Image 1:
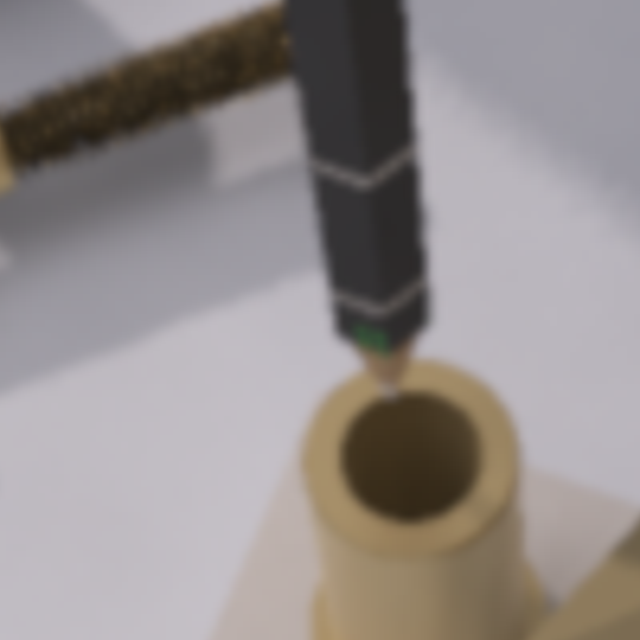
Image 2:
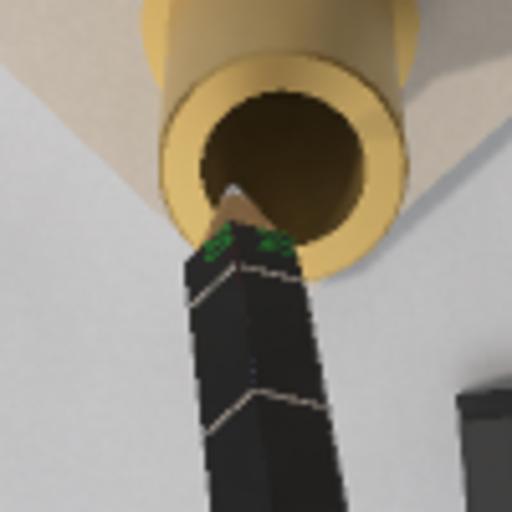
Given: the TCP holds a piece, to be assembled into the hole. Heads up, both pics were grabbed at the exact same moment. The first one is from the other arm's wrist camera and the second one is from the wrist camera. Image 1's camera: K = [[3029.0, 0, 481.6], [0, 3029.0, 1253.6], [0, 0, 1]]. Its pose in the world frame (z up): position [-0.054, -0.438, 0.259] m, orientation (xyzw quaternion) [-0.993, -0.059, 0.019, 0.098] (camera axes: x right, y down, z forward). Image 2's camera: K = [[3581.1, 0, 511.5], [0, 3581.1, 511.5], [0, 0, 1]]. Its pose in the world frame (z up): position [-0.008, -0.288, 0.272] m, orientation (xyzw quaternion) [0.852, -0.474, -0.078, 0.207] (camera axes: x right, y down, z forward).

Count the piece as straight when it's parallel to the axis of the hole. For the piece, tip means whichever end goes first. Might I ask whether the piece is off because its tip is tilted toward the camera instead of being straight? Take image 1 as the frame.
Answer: No
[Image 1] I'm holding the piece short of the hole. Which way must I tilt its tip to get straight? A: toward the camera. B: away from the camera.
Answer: A
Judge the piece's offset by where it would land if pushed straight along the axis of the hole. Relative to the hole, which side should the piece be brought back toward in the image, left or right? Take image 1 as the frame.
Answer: Right
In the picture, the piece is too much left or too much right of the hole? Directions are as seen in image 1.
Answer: Too much left
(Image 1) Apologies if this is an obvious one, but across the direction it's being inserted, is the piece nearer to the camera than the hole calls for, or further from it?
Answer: further
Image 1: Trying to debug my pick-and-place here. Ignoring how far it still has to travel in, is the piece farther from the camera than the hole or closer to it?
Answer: Farther
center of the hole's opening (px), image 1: (411, 456)
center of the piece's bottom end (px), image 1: (391, 392)
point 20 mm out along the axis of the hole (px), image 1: (397, 329)
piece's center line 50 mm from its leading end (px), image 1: (349, 48)
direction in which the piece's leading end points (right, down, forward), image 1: [0.02, 0.13, 0.99]
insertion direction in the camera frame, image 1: [0.03, 0.20, 0.98]
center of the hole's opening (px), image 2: (283, 169)
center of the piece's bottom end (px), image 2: (232, 190)
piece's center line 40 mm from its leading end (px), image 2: (270, 446)
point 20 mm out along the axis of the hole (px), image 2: (285, 277)
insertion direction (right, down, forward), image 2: [-0.06, -0.43, 0.90]
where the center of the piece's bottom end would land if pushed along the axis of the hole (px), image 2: (233, 168)
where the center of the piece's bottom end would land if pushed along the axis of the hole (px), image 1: (394, 418)
